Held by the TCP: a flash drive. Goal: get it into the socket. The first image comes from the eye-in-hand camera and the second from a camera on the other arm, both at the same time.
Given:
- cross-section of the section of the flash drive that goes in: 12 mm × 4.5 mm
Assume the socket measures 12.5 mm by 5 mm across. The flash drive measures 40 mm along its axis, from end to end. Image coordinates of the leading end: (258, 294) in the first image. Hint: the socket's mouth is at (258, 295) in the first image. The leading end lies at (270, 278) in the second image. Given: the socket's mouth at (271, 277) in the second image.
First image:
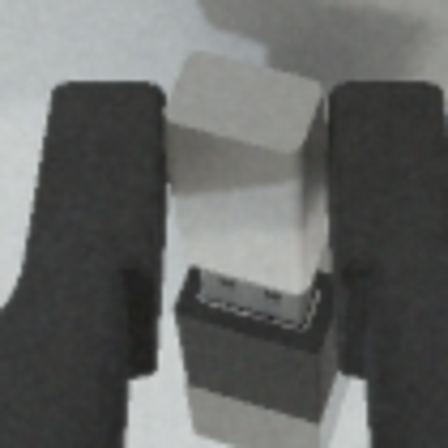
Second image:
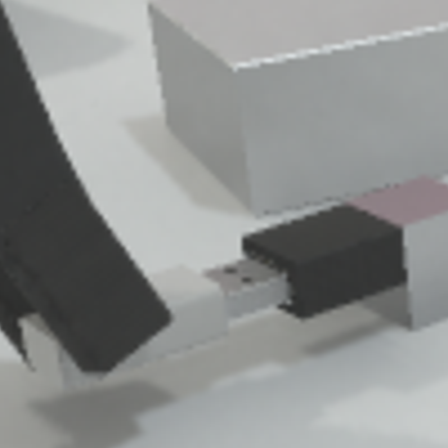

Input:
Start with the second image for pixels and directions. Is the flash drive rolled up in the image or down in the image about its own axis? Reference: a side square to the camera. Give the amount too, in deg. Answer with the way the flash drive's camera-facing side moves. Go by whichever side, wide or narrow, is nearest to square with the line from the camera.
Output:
Hard to tell from this view: somewhere between 1.0° up and 28.0° down. A closer look or another angle would help.
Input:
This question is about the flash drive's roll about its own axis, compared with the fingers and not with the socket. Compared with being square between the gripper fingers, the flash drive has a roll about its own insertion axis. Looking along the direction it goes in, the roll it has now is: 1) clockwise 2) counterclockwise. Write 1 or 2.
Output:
1
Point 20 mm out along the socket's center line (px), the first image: (252, 208)
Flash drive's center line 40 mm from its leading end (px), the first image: (243, 102)
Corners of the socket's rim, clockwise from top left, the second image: (250, 253), (289, 273), (293, 302), (254, 281)
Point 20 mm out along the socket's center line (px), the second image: (162, 314)
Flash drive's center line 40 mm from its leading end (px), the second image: (43, 353)
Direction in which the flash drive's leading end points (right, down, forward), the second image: [0.81, -0.32, 0.50]
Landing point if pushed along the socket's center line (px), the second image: (271, 277)
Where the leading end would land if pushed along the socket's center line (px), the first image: (258, 295)
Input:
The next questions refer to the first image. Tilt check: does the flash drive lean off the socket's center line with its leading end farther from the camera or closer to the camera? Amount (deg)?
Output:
Farther, 0.4°
